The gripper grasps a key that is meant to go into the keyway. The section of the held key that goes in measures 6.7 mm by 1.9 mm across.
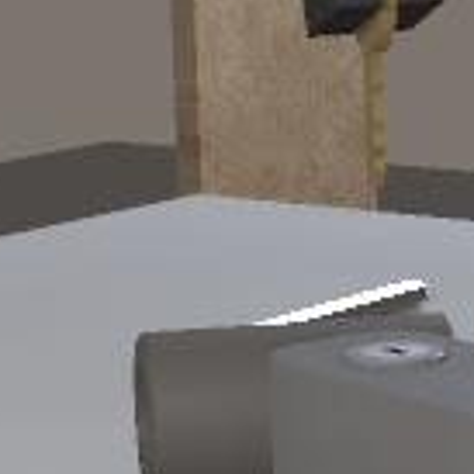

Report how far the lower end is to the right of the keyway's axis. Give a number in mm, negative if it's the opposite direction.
-2.6
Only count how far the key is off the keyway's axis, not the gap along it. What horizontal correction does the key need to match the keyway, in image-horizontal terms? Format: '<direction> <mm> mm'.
right 2.6 mm
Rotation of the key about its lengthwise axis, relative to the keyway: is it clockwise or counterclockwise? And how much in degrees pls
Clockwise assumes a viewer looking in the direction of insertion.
Can't tell exactly from this view: somewhere between 49 degrees clockwise and 5 degrees clockwise. I'd look again from closer, or from another side.
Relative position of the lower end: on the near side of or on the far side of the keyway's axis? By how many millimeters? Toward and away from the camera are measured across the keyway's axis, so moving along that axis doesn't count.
Can't tell exactly from this view: probably between 8.0 mm to the near side and 5.0 mm to the far side. A closer look or another angle would help.
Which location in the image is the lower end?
[376, 185]
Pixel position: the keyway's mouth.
[395, 350]
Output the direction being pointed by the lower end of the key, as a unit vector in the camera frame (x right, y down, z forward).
[0.06, 0.97, 0.25]
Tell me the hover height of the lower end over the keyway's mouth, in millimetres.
31.8
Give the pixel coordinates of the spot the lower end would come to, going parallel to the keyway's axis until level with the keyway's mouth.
[381, 355]
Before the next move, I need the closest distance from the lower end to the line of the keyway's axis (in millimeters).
4.4
